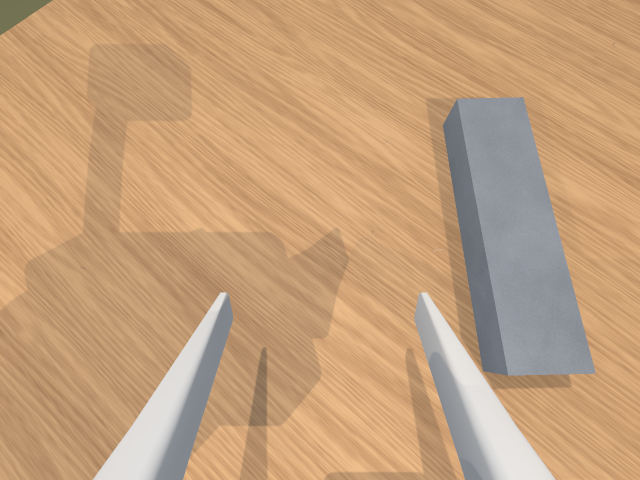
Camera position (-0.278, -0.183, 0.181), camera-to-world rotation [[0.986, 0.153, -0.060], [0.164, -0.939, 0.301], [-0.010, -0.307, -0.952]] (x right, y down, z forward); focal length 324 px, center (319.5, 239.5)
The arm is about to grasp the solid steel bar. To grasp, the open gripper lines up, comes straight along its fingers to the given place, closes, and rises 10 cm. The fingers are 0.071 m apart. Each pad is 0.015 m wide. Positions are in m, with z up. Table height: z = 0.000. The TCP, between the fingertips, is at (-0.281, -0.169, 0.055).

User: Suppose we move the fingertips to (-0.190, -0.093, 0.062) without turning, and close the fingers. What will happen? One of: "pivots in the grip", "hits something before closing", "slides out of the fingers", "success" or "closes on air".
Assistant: closes on air

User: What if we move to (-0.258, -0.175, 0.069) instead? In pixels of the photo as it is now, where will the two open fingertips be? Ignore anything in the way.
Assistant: (281, 328) and (496, 328)

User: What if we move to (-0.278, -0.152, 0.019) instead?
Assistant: (263, 280) and (404, 280)

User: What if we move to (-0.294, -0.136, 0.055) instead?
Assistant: (219, 218) and (389, 218)

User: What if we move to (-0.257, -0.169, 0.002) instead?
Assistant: (301, 323) and (434, 324)

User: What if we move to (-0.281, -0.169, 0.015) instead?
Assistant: (252, 314) and (394, 314)

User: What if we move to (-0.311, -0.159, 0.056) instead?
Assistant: (162, 266) and (341, 266)

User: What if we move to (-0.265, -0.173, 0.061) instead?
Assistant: (265, 320) and (463, 320)
